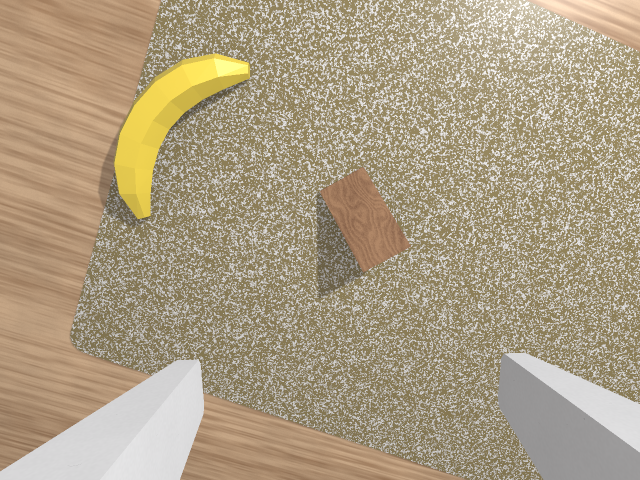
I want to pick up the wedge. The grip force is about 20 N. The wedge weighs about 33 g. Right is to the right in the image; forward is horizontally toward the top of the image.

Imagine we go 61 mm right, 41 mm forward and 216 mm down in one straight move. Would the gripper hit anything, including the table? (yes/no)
yes
